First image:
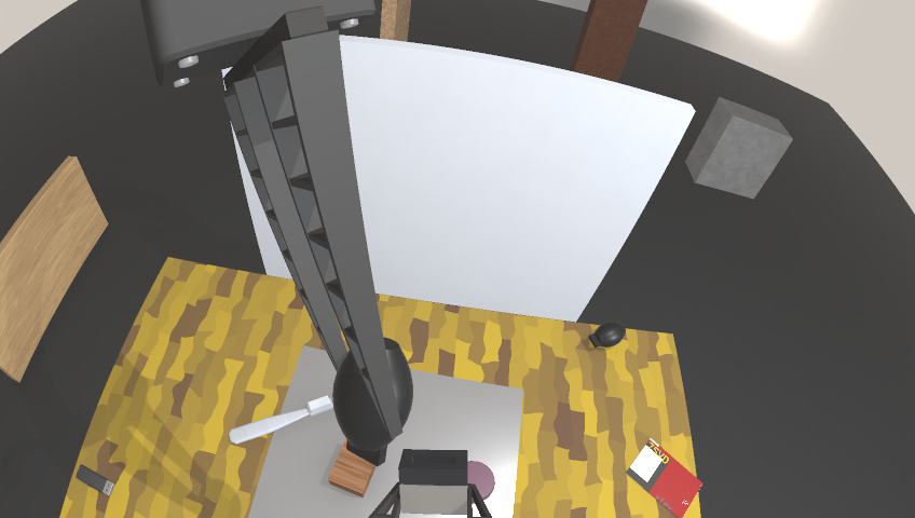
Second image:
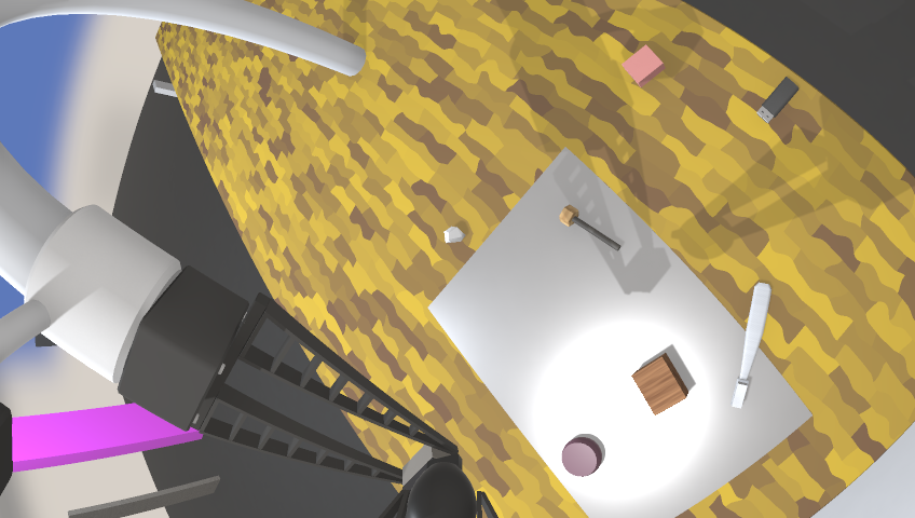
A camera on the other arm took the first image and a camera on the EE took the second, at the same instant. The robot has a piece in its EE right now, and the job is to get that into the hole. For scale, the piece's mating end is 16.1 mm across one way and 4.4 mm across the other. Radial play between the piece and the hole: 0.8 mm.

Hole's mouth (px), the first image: (434, 459)
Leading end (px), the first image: (365, 456)
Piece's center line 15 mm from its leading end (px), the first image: (369, 423)
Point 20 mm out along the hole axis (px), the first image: (433, 416)
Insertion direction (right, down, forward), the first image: [0.00, 0.99, 0.11]
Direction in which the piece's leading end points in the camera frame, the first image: [-0.17, 0.98, 0.13]
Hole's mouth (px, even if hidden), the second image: (430, 488)
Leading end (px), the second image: (444, 459)
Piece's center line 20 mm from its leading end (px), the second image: (442, 493)
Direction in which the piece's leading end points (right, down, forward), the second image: [0.03, -0.44, 0.90]
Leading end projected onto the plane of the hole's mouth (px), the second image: (443, 450)
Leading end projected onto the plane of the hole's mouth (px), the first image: (366, 469)
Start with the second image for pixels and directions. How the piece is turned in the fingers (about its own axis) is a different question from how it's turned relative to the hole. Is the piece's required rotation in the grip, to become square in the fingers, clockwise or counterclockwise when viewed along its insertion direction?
Clockwise
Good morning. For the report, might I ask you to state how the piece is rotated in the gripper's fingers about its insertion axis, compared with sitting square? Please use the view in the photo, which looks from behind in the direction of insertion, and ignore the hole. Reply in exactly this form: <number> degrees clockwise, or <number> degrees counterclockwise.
24 degrees counterclockwise
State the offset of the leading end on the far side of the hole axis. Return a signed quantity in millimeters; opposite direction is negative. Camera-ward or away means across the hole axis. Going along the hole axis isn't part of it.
-26.6
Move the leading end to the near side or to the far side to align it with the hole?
Far side
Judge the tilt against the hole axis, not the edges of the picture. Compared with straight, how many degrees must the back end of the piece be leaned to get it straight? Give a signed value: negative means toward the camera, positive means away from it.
-7°
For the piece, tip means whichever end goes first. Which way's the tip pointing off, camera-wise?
Toward the camera.
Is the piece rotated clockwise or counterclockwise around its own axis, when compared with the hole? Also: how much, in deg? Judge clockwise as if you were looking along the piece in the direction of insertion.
Clockwise, 28°
